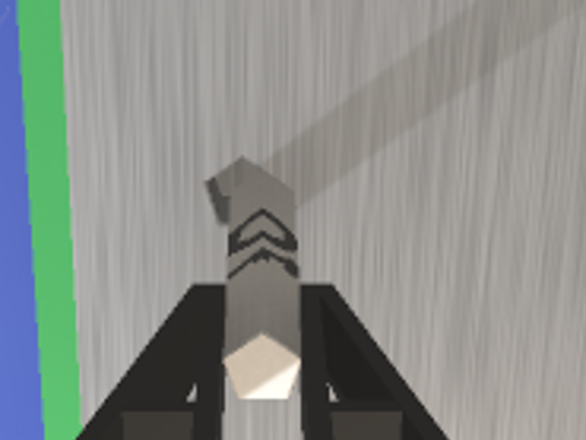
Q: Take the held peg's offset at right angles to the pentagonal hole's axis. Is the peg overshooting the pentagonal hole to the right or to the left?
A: right

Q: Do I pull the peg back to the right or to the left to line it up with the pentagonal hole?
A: left
